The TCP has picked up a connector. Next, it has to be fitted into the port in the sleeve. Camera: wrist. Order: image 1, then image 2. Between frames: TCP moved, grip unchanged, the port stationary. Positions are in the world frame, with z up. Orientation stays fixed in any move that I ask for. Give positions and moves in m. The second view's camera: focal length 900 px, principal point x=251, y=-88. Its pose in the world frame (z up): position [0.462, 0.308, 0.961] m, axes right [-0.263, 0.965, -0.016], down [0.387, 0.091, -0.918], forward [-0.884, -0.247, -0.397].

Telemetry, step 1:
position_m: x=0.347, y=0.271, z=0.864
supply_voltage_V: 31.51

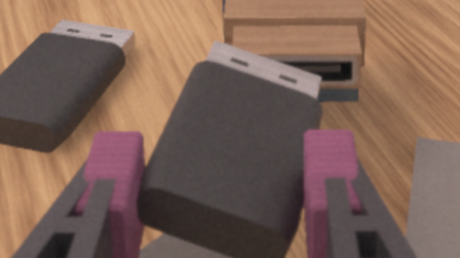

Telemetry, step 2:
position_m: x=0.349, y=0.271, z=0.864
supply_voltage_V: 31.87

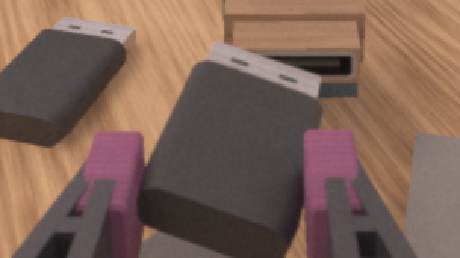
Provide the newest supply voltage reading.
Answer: 31.87 V
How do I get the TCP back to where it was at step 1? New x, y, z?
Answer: x=0.347, y=0.271, z=0.864
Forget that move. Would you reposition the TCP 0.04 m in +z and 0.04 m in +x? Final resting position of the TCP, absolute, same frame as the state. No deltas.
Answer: x=0.389, y=0.271, z=0.904
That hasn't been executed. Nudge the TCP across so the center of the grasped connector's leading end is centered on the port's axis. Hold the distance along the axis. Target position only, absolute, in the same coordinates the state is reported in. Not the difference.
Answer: x=0.347, y=0.277, z=0.860
